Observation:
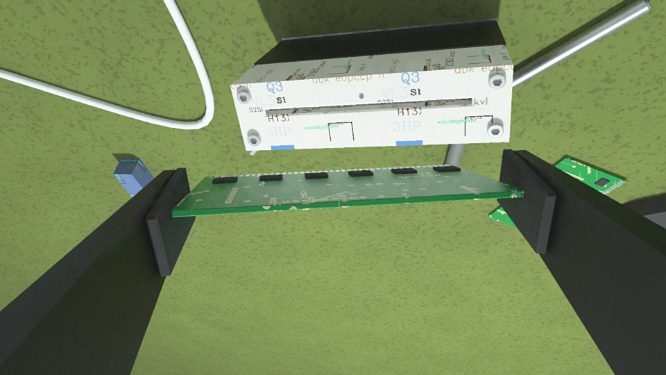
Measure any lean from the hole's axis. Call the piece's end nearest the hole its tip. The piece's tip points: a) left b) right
a
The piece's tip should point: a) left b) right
b
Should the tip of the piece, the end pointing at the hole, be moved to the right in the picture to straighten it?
Yes
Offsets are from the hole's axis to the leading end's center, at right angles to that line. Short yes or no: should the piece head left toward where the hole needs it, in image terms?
No
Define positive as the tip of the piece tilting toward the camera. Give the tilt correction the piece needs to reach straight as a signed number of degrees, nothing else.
26
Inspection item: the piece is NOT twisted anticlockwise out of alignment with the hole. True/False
True
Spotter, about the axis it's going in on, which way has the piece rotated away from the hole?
Clockwise
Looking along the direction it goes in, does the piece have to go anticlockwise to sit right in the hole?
Yes
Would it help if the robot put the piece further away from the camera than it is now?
No
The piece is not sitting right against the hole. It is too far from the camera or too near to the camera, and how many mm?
Too far from the camera, by 8.3 mm.
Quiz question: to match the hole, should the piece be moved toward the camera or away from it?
Toward it
